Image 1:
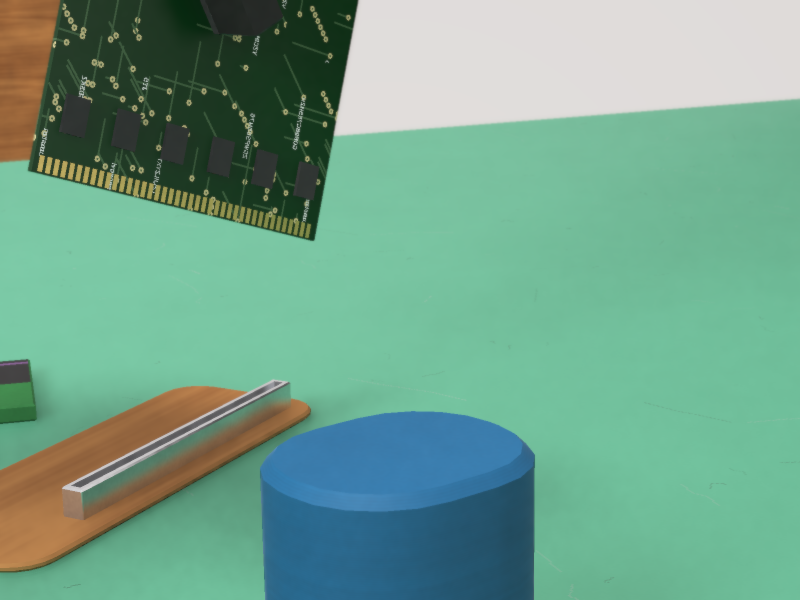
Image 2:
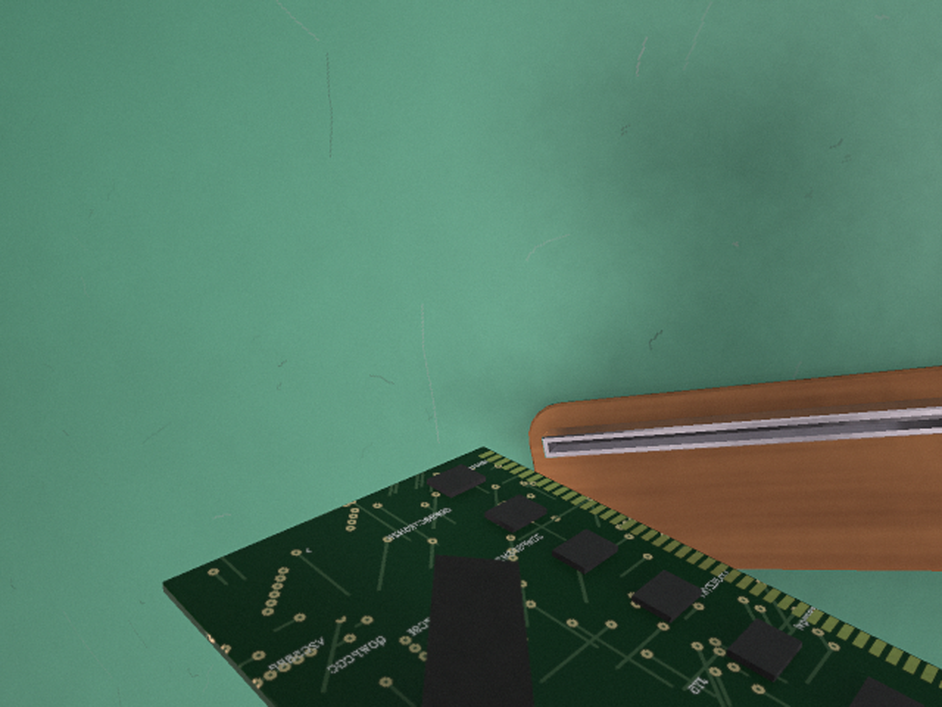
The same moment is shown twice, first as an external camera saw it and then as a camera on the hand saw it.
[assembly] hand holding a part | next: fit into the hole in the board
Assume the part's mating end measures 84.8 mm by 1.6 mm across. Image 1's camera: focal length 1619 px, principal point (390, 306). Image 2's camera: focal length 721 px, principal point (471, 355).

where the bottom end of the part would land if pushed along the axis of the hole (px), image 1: (192, 425)
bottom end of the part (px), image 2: (676, 543)
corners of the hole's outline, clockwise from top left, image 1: (73, 484), (272, 382), (281, 383), (83, 486)
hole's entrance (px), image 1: (186, 429)
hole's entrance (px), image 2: (726, 435)
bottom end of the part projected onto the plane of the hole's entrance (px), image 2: (714, 436)

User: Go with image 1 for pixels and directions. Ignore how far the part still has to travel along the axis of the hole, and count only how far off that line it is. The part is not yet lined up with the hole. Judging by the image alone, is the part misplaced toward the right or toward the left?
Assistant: Toward the right

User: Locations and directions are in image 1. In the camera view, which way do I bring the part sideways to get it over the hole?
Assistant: To the left

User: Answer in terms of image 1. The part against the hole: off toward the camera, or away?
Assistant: away

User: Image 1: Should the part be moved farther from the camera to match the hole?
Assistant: No

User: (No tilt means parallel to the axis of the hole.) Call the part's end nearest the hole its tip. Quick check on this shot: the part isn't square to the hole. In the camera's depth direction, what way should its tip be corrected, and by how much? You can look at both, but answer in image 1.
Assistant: Away from the camera, 15.1°

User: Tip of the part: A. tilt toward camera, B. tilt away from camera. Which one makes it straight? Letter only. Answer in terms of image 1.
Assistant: B
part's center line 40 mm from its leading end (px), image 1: (212, 44)
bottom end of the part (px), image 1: (181, 208)
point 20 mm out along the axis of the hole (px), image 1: (182, 350)
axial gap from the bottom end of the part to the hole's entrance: 54 mm
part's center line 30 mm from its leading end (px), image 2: (561, 631)

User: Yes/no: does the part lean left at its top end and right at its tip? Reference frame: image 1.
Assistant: no
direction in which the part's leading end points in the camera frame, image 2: [0.70, -0.20, 0.69]

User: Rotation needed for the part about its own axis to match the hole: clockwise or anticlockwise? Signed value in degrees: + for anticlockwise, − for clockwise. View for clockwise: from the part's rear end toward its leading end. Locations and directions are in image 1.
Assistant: 18.8

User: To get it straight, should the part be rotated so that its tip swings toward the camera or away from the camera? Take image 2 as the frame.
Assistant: Away from the camera

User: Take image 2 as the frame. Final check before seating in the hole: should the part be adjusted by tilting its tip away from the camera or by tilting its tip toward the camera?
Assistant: It should be adjusted by tilting its tip 6.4° away from the camera.
